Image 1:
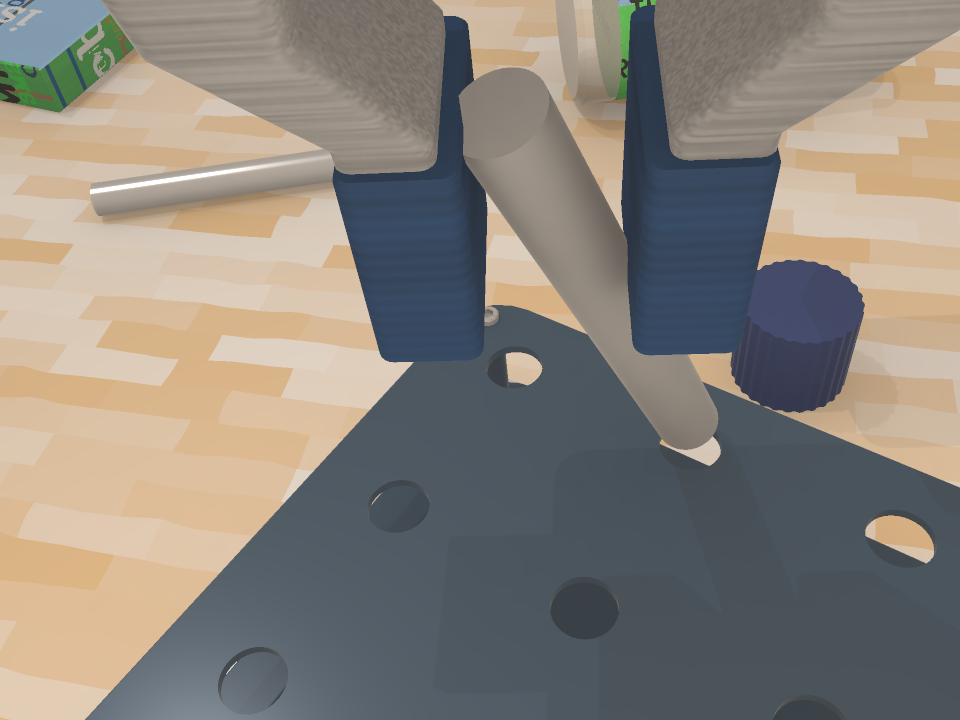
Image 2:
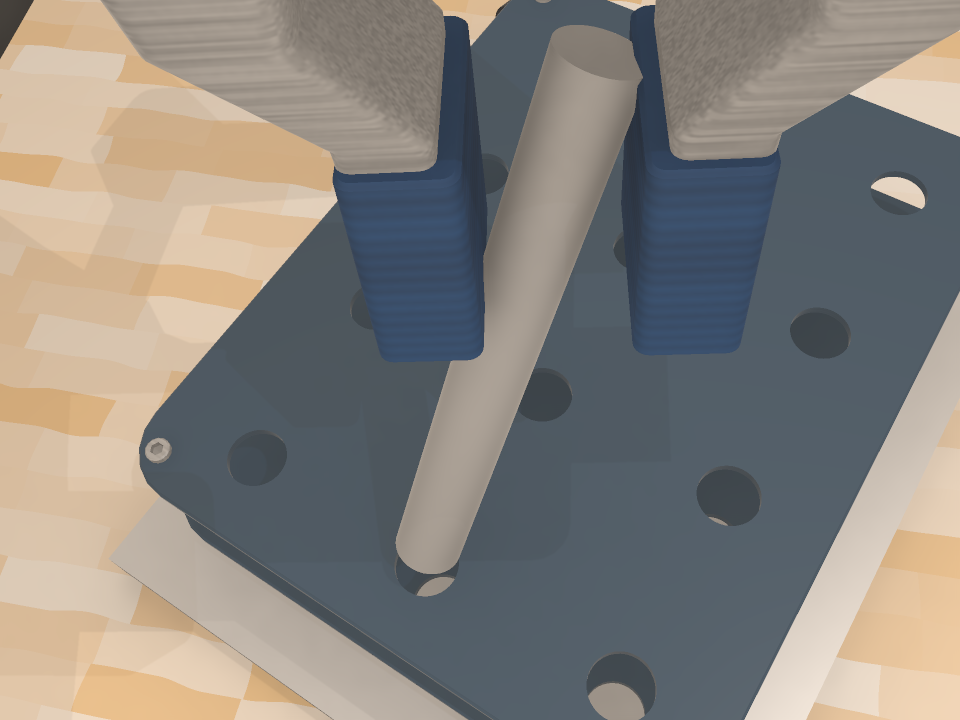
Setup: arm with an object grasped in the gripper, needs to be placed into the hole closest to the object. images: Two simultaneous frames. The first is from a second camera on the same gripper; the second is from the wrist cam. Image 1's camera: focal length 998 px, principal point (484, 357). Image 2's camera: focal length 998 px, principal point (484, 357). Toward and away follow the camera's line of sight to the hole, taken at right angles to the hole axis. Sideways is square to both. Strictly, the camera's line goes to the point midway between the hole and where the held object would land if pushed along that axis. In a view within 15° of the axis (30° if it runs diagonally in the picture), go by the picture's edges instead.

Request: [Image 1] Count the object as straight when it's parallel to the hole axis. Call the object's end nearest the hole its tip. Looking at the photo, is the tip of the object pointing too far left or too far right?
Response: It's pointing too far right.

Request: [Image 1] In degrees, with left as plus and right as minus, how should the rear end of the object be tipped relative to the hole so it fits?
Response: -14°

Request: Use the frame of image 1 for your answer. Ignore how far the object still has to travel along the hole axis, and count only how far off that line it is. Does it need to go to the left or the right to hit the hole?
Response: right

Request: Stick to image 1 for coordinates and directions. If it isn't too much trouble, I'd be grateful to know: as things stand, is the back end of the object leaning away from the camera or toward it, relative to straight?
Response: Toward

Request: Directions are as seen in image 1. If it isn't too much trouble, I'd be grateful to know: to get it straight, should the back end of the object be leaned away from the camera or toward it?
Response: Away

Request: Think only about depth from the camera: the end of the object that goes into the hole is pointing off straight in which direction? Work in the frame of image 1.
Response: Away from the camera

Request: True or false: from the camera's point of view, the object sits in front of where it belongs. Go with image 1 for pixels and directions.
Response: True
